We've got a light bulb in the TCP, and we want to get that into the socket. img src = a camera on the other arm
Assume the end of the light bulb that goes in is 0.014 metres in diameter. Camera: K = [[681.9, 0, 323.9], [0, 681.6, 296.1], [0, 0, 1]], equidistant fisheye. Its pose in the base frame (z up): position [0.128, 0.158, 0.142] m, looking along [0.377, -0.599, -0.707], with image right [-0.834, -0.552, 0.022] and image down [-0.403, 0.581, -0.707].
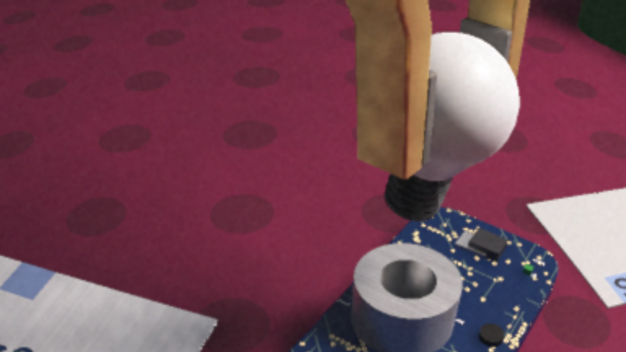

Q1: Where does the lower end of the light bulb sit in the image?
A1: (411, 201)
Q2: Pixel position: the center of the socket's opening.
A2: (408, 278)
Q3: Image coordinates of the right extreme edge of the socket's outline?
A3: (436, 282)
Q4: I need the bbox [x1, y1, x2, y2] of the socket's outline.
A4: [379, 259, 436, 299]
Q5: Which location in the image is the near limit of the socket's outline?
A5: (405, 298)
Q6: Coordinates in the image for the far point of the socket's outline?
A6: (411, 260)
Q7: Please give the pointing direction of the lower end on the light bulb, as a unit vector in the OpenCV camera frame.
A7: [-0.17, 0.57, 0.80]
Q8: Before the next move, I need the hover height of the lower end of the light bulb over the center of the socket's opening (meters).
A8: 0.024 m
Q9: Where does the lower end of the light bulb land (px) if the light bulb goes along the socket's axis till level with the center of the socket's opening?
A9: (401, 275)
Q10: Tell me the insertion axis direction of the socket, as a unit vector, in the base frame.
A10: [0.00, 0.00, -1.00]
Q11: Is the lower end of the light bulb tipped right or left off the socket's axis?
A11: left
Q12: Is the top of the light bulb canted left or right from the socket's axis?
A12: right
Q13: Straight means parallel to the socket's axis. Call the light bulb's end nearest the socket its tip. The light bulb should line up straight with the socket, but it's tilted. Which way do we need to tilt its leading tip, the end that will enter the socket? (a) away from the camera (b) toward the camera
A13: b
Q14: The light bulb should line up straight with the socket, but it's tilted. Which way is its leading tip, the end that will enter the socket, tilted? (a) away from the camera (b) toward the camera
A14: a
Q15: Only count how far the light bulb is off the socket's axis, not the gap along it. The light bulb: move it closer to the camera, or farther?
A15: Closer
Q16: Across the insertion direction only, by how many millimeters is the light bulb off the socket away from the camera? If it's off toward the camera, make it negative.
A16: +1 mm
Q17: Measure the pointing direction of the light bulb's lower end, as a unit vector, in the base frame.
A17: [0.22, -0.05, -0.97]
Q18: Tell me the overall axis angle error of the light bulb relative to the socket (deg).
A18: 12.9°
